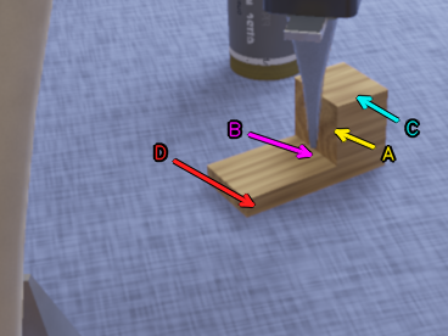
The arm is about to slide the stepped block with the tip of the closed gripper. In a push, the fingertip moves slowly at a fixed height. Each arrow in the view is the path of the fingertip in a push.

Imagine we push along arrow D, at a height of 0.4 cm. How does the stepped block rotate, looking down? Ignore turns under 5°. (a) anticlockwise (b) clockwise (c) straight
a
